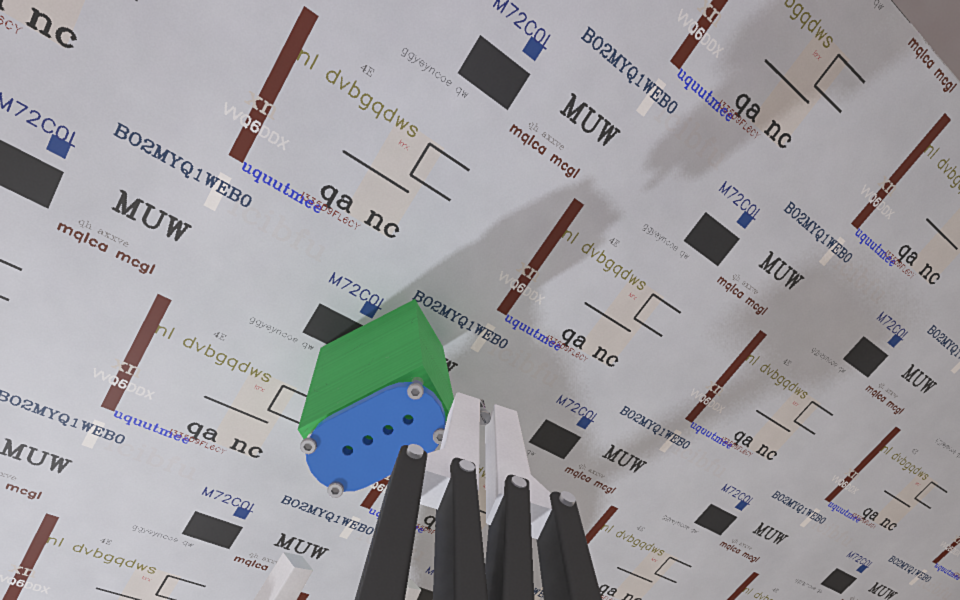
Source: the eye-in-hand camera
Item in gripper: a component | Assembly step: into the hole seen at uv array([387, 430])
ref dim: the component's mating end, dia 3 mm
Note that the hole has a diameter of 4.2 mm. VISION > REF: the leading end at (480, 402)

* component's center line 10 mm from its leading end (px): (482, 411)
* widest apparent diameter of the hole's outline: 11 px
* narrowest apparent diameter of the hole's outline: 10 px
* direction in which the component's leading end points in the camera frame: [-0.05, -0.17, 0.98]
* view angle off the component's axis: 20.2 degrees
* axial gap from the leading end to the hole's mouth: 1 mm
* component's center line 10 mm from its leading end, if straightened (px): (482, 411)
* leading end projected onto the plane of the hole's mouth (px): (480, 401)
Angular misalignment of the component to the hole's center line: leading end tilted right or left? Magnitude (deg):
0.0 degrees
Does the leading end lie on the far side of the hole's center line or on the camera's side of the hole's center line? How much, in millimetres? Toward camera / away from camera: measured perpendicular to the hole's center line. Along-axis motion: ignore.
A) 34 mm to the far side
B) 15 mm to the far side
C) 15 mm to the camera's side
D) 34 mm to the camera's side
C
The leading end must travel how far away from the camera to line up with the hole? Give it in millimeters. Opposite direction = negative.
15
